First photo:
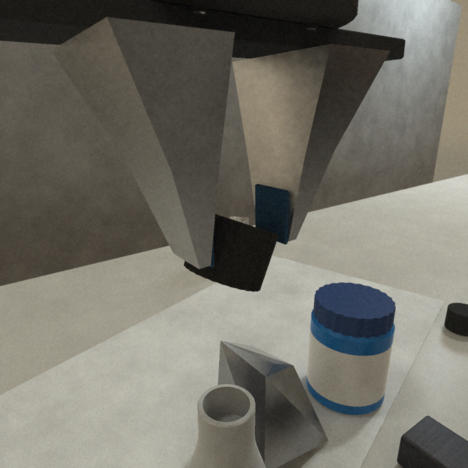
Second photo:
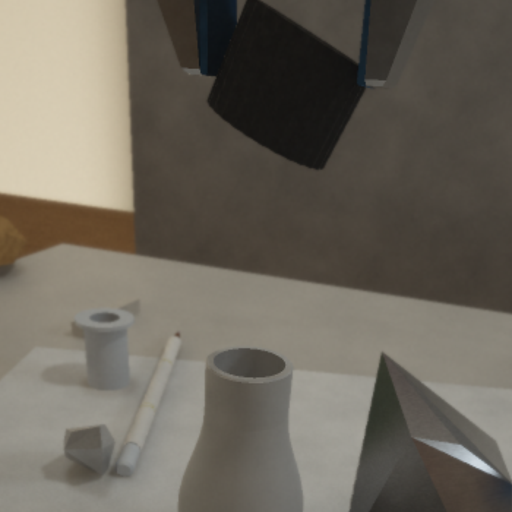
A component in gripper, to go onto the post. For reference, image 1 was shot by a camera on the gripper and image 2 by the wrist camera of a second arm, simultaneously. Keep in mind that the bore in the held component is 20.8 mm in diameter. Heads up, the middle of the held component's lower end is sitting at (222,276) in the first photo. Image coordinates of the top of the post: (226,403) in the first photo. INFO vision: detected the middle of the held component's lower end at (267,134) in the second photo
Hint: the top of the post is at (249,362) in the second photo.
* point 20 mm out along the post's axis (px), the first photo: (226,353)
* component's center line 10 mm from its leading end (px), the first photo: (232,246)
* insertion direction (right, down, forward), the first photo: [0.00, 0.95, 0.30]
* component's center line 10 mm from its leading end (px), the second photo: (291,81)
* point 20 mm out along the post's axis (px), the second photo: (254,275)
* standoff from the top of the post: 46.8 mm
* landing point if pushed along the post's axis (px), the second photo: (253,358)
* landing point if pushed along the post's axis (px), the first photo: (222,399)
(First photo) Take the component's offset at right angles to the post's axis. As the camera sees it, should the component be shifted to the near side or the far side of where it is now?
the near side
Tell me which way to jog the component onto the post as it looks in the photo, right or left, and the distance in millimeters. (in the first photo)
Right, 1.3 millimeters
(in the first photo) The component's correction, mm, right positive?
1.3 mm
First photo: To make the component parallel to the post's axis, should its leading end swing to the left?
no
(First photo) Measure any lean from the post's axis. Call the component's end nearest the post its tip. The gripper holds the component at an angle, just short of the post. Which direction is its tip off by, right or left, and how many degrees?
Left, 19 degrees
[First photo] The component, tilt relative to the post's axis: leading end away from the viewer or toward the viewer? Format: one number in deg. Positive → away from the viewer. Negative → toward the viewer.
-15
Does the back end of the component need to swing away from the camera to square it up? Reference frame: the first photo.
No
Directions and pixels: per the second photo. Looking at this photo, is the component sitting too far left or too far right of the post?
It's sitting too far right.
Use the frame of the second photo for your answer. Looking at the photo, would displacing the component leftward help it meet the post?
Yes
